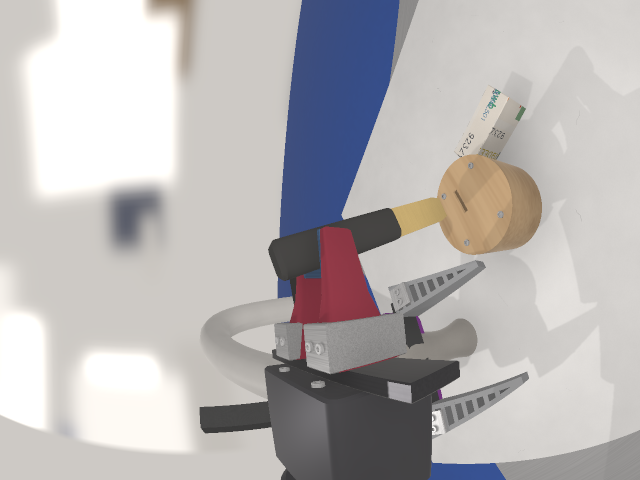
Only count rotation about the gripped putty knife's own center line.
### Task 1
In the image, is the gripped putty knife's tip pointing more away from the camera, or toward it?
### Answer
away

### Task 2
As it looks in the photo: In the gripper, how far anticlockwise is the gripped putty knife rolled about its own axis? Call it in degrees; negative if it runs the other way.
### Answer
3

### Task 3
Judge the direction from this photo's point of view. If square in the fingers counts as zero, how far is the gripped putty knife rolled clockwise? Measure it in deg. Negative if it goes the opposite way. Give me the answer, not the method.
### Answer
-3
